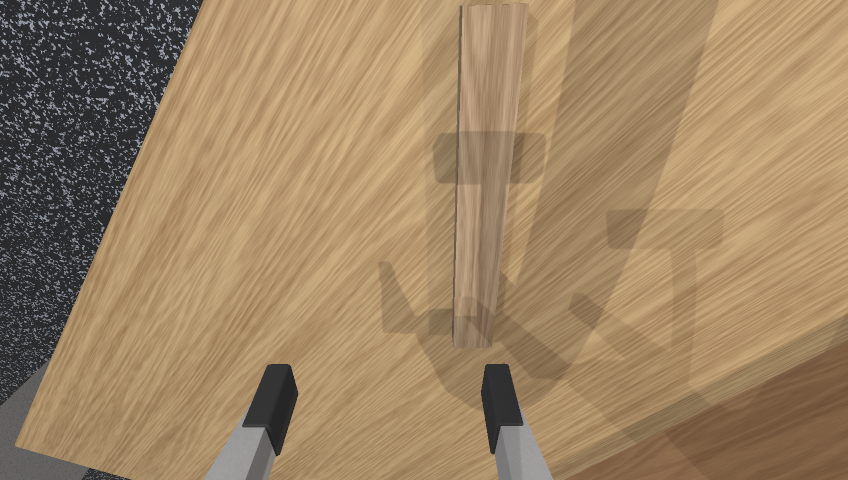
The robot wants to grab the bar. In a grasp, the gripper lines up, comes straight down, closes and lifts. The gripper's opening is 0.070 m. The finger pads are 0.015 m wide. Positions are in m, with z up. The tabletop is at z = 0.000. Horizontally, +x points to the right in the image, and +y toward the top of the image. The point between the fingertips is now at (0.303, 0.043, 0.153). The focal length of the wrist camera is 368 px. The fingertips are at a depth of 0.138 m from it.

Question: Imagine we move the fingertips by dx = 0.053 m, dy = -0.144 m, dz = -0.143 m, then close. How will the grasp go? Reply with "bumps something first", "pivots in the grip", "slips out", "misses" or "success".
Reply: success

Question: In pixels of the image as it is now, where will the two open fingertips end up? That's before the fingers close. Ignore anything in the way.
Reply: (427, 345) and (503, 345)

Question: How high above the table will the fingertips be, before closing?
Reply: 0.010 m

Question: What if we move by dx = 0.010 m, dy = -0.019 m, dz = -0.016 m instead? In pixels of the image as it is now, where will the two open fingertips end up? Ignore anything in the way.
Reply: (336, 376) and (495, 375)

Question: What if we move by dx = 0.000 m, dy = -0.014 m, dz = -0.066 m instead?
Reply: (334, 291) and (462, 291)
